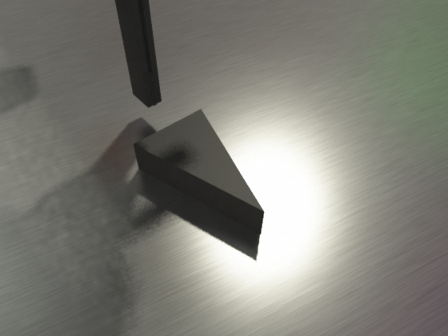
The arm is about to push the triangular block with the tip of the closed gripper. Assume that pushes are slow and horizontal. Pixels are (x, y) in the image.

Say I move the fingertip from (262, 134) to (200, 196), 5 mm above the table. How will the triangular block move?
It slides, and turns clockwise by about 35° (seen from above).
